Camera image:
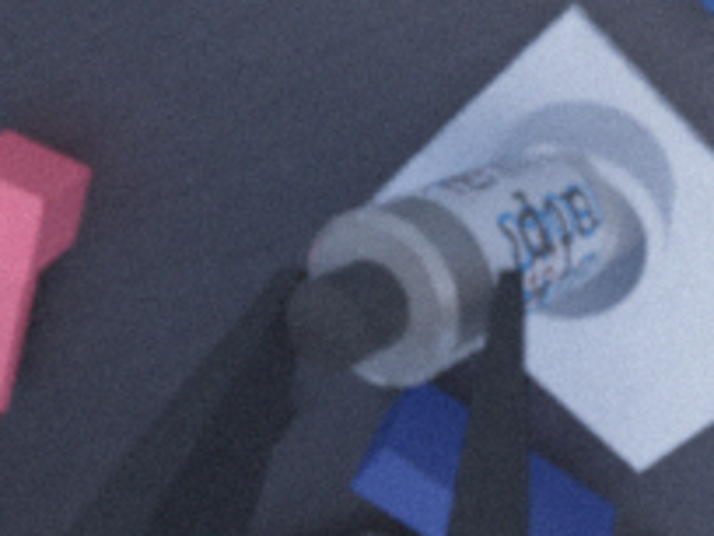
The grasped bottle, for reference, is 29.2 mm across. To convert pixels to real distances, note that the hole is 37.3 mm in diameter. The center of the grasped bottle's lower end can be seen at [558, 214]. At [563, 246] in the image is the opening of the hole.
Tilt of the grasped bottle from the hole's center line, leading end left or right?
Right

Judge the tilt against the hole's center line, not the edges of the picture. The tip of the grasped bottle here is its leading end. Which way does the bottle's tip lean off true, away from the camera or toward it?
Away

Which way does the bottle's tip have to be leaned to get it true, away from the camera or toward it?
Toward

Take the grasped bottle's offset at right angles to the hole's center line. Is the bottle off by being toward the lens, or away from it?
Toward the lens, 10.9 mm.

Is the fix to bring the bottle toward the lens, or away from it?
Away from the lens, 10.9 mm.
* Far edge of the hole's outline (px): [540, 315]
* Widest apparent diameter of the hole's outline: 170 px
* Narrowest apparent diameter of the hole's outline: 149 px
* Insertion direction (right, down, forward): [0.12, -0.50, 0.86]
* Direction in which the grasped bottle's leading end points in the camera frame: [0.42, -0.30, 0.85]
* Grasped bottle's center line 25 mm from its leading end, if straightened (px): [538, 270]
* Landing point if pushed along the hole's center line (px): [563, 199]
